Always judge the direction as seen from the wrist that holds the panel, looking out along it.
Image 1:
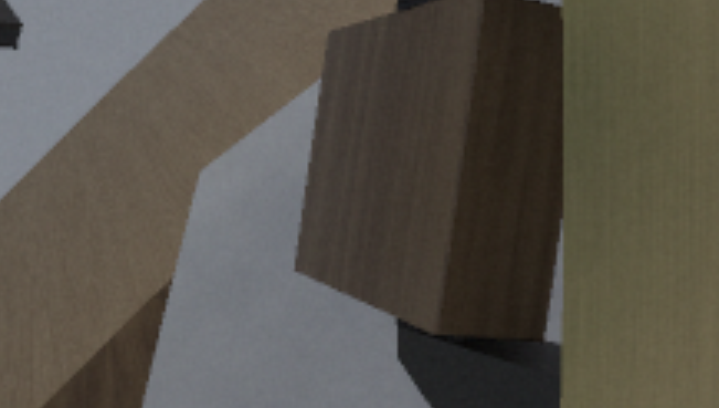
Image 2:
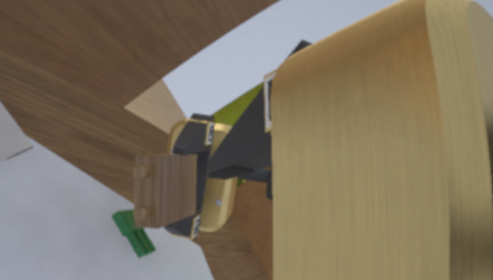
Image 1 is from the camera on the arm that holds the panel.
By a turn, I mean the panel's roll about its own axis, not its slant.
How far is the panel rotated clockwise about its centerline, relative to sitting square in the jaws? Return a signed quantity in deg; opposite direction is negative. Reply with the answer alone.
8

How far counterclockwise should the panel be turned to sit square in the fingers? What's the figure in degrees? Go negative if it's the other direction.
8
